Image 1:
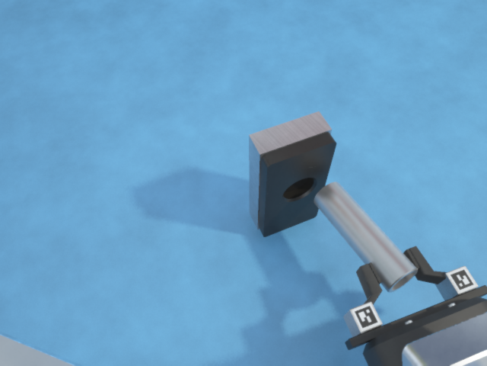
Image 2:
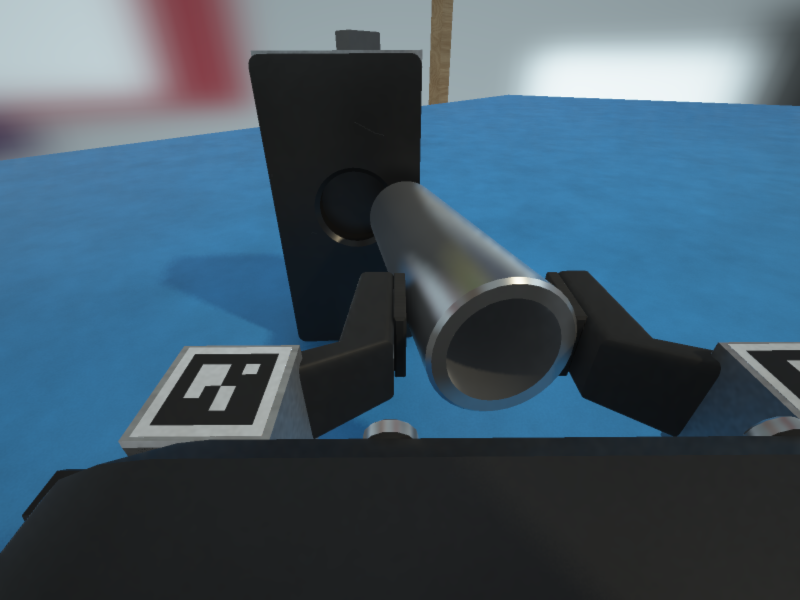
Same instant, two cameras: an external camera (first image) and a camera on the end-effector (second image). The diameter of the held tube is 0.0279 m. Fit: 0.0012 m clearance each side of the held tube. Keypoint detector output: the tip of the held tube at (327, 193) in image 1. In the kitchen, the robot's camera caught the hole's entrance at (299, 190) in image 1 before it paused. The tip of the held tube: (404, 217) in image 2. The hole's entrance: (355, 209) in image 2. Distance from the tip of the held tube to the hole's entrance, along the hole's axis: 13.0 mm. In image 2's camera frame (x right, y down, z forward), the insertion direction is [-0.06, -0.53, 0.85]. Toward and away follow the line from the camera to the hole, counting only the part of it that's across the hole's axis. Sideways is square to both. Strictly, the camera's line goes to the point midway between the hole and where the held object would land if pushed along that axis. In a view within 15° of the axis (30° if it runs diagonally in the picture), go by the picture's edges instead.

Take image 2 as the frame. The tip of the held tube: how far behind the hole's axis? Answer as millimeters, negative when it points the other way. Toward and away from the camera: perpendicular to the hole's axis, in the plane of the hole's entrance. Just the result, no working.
-0.2
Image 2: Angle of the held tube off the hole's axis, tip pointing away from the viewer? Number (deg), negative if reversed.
+5
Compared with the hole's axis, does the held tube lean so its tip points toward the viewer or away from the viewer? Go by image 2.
Away
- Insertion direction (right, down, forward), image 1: [-0.39, -0.76, 0.51]
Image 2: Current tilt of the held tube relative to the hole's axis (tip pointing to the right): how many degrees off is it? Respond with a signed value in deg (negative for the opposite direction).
-6
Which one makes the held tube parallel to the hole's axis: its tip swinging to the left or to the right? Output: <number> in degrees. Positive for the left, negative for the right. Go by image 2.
-6
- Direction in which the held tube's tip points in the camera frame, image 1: [-0.48, -0.67, 0.56]
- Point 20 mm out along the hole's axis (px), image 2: (353, 226)
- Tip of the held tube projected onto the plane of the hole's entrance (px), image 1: (319, 182)
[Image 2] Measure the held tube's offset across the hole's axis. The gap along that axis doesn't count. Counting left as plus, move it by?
20.1 mm
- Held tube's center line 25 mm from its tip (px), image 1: (344, 213)
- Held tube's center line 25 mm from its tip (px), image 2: (418, 235)
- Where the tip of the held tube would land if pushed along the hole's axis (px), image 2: (402, 207)
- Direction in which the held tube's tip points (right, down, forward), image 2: [-0.17, -0.44, 0.88]
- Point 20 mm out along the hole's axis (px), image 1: (310, 208)
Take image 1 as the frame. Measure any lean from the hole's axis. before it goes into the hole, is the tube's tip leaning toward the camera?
no
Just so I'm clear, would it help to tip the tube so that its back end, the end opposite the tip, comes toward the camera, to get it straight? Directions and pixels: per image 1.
No
